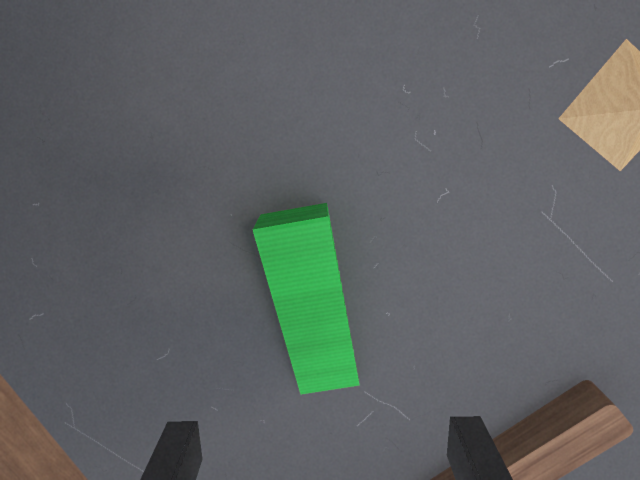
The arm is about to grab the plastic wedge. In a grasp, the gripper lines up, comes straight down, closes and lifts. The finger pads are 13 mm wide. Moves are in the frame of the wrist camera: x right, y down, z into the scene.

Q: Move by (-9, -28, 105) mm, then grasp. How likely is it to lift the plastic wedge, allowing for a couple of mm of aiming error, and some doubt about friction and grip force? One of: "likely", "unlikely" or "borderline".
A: borderline

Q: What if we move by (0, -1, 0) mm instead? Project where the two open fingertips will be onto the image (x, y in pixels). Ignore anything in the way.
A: (200, 436) and (447, 432)

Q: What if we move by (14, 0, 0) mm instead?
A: (252, 439) and (499, 435)
